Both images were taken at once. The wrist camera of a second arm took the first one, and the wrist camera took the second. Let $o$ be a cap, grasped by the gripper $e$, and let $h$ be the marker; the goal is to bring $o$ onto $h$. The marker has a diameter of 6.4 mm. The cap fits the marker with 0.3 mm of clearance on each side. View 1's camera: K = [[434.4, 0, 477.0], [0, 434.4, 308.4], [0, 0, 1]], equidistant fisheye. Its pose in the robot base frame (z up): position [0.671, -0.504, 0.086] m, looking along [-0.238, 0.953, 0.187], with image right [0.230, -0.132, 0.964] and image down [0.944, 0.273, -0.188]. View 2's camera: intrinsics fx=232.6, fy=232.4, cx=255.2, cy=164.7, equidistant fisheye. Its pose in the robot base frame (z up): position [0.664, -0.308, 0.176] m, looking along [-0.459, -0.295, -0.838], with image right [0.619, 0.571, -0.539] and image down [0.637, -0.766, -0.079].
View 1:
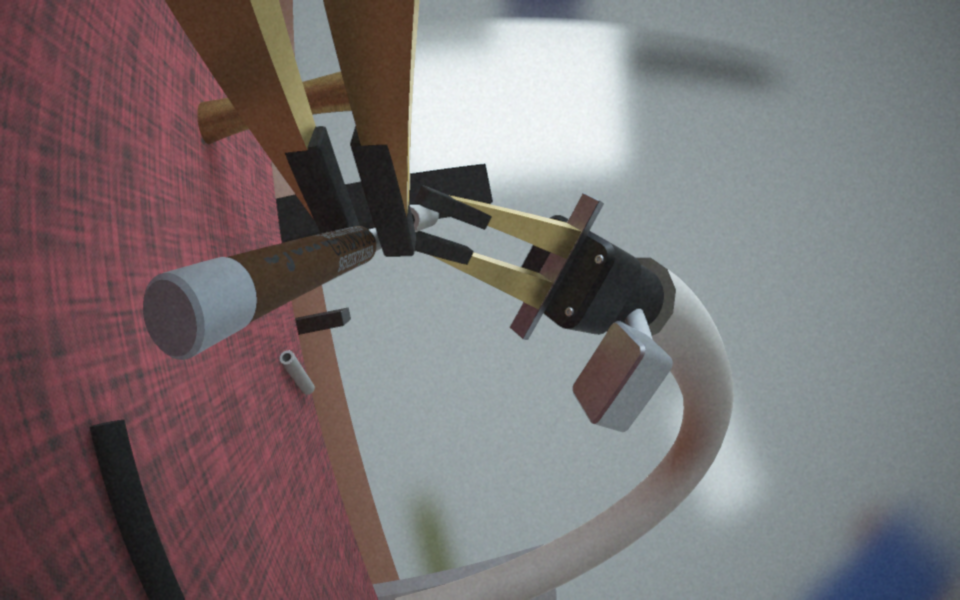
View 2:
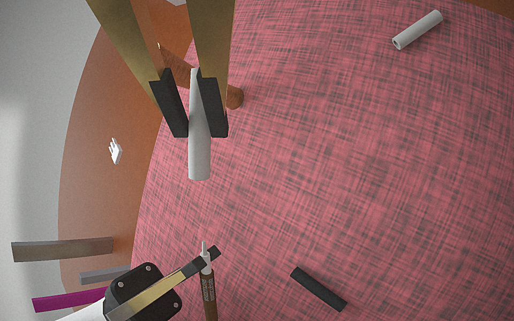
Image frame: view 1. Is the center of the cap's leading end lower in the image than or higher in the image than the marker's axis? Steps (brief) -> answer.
Leading end at [405, 220], marker at [385, 236]
Gap along the axis ≈ 36.2 mm
Pushed straight on, it lands at [376, 226]
Its miss has a component of 11.5 px up in the image
Scale that way ≈ 3.52 px/mm
Offset = 11.5 / 3.52 = 3.3 mm
Final answer: higher

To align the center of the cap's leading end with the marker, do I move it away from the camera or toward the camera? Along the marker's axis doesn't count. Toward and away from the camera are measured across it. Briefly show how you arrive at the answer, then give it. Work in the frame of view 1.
View 1: leading end at [405, 220], marker at [385, 236]
View 2: leading end at [199, 177], marker at [203, 241]
Let g be the gap along the axis, d the offset away from view 1's camera, and s the offset downward in view 1
s ≈ -3.3 mm
In view 1 it looks 8.8 mm out along the axis: 0.29 g - 0.96 d - 0.04 s = 8.8
In view 2 it looks 31.7 mm out along the axis: 0.82 g + 0.33 d - 0.47 s = 31.7
Solving: g = 36.0 mm, d = 1.9 mm
Final answer: toward

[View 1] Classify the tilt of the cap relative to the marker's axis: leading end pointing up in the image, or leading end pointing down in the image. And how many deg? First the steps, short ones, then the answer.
Leading end at [405, 220]
50 mm back along its center line: [426, 216]
If it were straight, that would be at [429, 214]
The difference has a component of 0.7 px down in the image
At about 2.09 px/mm, that's 0.7 / 2.09 = 0.3 mm
Its tail end leans asin(0.3 / 50) = 0° that way
Final answer: 0 degrees

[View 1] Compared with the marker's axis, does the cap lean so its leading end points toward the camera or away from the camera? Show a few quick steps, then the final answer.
Leading end at [405, 220]
50 mm back along its center line: [426, 216]
If it were straight, that would be at [429, 214]
The difference has a component of 3.2 px away from the camera
At about 2.07 px/mm, that's 3.2 / 2.07 = 1.5 mm
Its tail end leans asin(1.5 / 50) = 2° that way, so its leading end points toward the camera
Final answer: toward
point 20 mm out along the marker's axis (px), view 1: [401, 230]
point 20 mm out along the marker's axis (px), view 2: [201, 209]
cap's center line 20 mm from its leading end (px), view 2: [199, 137]
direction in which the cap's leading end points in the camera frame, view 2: [-0.07, 0.96, 0.27]
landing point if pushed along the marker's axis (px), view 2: [202, 237]

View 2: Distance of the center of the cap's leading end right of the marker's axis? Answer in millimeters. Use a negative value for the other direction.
-0.4

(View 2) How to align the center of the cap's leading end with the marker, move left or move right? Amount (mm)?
right, 0.4 mm

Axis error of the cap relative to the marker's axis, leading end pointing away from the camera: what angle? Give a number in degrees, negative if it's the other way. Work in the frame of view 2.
-1
